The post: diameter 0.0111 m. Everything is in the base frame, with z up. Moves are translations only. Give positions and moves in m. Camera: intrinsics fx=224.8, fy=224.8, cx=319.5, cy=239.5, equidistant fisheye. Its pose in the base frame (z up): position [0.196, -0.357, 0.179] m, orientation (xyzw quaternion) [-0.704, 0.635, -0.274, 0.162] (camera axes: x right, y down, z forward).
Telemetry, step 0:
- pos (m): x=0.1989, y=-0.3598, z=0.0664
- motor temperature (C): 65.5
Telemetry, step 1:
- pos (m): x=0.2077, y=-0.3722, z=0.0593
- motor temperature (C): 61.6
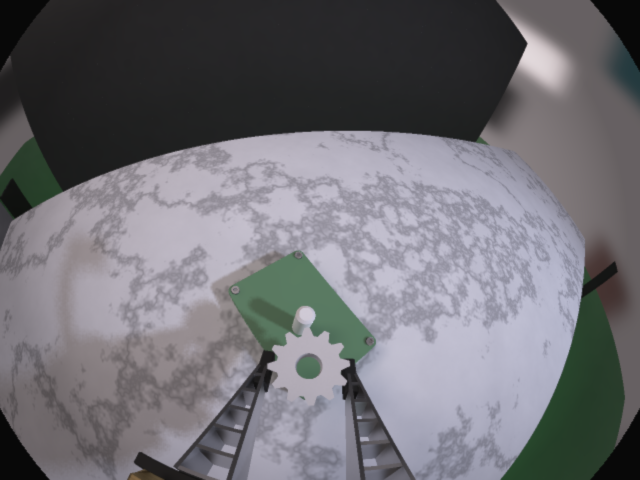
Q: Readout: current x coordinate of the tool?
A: 0.2077 m
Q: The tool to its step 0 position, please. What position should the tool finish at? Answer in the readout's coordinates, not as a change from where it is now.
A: x=0.1989, y=-0.3598, z=0.0664
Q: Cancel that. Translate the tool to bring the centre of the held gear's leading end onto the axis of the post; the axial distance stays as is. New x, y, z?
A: x=0.2383, y=-0.3697, z=0.0593
